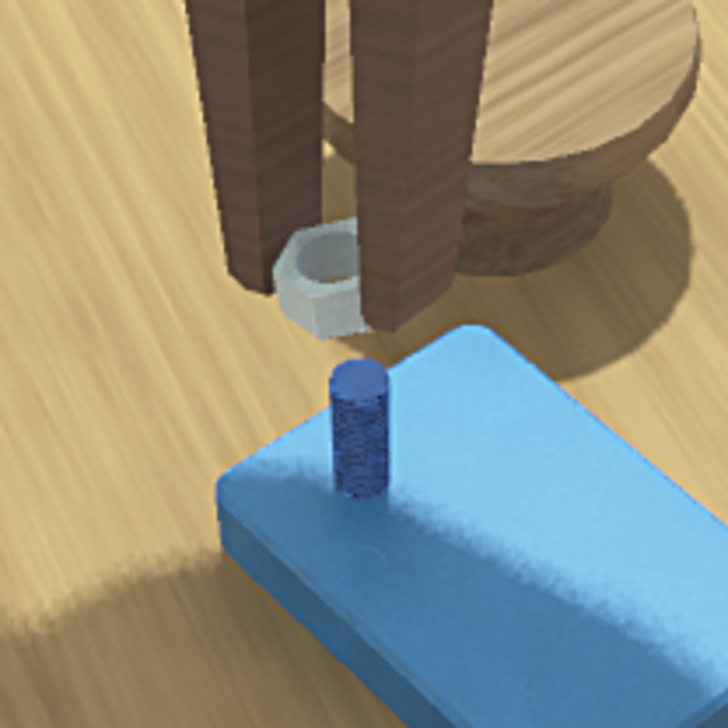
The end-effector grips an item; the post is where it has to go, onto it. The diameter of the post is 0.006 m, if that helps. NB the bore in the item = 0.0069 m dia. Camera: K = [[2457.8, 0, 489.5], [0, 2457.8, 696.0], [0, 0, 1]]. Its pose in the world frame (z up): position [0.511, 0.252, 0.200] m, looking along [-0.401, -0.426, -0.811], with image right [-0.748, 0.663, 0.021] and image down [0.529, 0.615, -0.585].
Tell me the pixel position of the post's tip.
(359, 378)
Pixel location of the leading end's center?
(342, 302)
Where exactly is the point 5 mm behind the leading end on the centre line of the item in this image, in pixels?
(334, 258)
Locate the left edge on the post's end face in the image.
(329, 379)
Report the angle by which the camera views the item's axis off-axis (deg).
51°
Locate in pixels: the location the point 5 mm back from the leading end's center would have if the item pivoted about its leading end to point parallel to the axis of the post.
(341, 261)
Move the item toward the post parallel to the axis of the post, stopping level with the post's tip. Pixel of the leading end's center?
(348, 437)
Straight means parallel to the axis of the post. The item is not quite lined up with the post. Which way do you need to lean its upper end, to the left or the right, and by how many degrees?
To the right, 7°
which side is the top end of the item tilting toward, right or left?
left
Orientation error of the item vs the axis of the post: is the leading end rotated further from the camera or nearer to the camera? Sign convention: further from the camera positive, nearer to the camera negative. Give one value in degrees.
-5
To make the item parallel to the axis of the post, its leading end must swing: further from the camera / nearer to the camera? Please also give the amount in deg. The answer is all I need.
further, 5°
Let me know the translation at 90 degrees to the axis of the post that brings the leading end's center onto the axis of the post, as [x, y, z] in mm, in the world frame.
[-5.7, -5.1, 0.0]
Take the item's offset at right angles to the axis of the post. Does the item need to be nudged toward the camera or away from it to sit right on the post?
Away from it
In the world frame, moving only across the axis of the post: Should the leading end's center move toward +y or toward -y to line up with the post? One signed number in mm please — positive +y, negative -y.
-5.1
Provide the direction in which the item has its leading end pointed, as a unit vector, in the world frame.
[-0.04, 0.15, -0.99]
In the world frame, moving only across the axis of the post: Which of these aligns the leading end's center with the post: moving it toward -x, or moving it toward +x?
-x
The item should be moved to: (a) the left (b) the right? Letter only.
b
